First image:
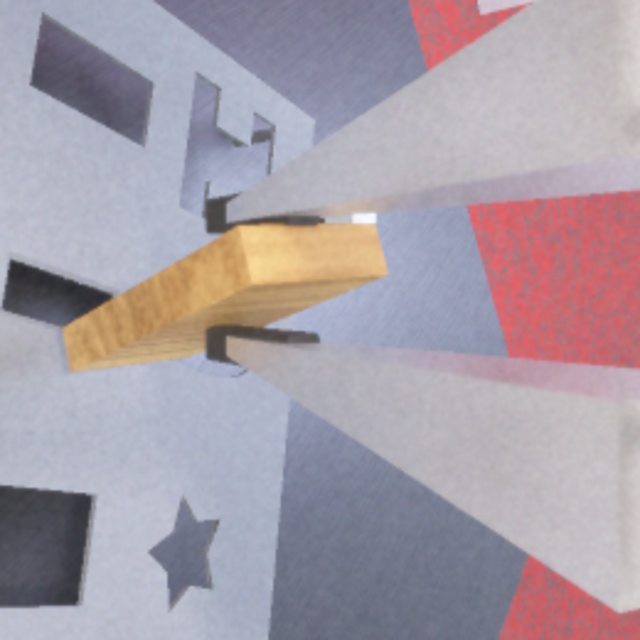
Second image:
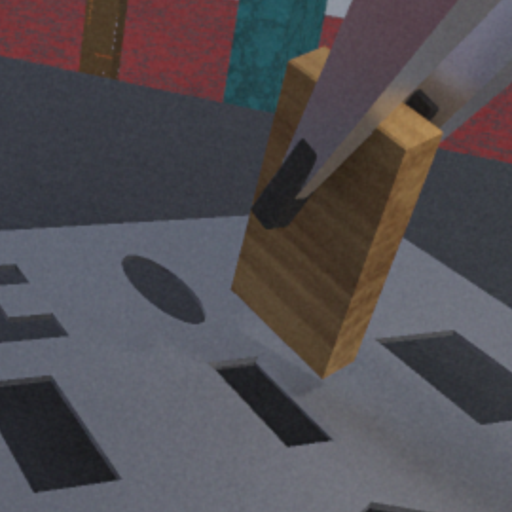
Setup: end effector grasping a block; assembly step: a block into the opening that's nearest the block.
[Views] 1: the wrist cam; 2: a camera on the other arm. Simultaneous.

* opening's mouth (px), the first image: (63, 301)
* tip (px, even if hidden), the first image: (126, 344)
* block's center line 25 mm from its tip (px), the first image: (174, 321)
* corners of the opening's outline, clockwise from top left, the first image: (12, 257), (115, 293), (109, 340), (3, 309)
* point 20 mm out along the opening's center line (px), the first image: (115, 297)
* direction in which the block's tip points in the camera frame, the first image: [-0.55, 0.29, 0.79]
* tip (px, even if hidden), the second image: (290, 325)
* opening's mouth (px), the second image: (271, 399)
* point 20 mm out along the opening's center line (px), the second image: (284, 334)
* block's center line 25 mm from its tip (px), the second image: (309, 263)
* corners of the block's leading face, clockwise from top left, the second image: (233, 291), (261, 277), (350, 362), (321, 378)
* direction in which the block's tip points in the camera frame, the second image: [-0.05, 0.73, 0.68]
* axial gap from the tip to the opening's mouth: 15 mm
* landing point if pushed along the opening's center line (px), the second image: (280, 373)
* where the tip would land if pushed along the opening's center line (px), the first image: (87, 345)

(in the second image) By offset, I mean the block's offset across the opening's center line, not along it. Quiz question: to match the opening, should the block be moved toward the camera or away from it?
Toward it

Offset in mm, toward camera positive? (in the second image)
-15 mm

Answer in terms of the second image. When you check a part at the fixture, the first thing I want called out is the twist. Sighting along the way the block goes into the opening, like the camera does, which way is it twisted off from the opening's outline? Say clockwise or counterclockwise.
counterclockwise

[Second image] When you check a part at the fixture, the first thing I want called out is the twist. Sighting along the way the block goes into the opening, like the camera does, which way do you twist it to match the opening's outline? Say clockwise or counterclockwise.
clockwise

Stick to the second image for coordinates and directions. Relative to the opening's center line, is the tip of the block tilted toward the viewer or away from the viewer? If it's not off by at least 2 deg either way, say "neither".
away

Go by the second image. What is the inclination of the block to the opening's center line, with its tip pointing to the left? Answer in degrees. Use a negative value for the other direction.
4

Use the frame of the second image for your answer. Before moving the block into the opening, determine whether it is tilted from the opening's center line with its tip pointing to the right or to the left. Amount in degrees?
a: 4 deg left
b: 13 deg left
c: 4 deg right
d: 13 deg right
a
